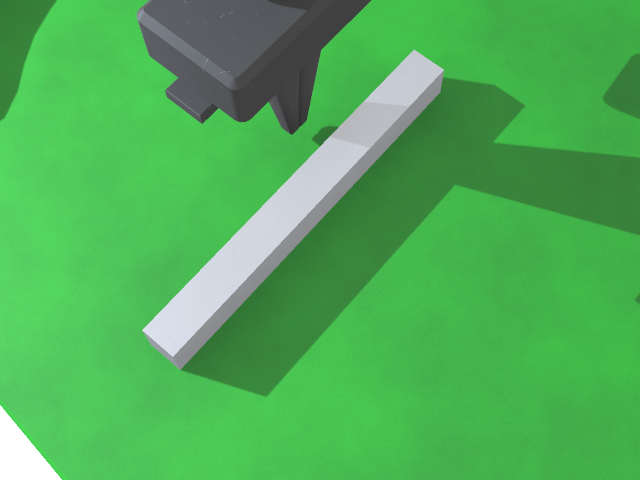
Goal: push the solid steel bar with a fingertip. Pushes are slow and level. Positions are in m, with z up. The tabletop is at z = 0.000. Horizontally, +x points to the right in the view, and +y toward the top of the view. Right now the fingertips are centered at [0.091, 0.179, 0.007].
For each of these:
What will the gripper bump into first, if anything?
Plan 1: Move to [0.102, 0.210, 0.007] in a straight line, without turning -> Nothing
